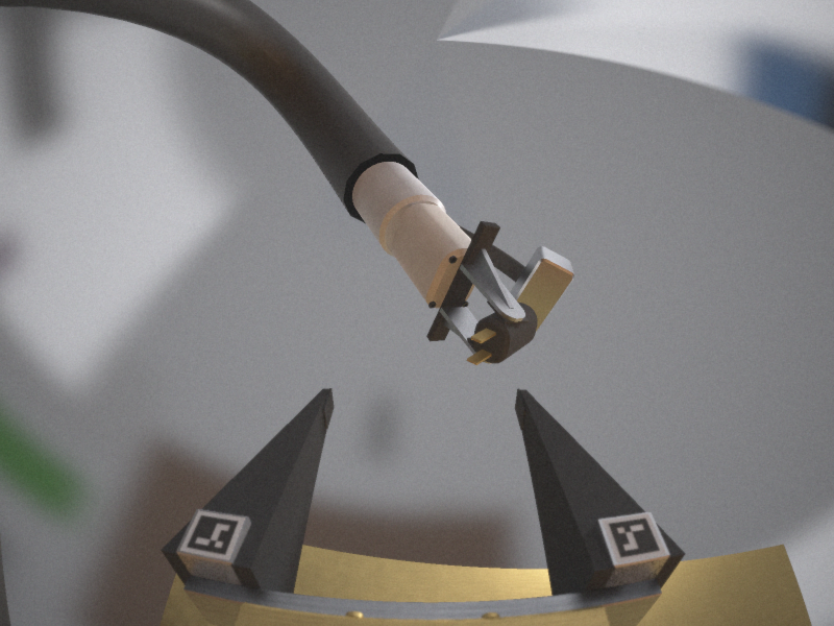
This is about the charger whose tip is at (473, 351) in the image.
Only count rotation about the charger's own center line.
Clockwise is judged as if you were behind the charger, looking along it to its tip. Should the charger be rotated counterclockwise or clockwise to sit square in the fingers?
counterclockwise
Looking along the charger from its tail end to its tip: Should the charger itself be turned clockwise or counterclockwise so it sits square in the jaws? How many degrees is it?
counterclockwise, 17.7°
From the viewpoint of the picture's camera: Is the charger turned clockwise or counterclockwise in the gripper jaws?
counterclockwise
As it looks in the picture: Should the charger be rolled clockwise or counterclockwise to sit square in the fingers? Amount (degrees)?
clockwise, 17.7°
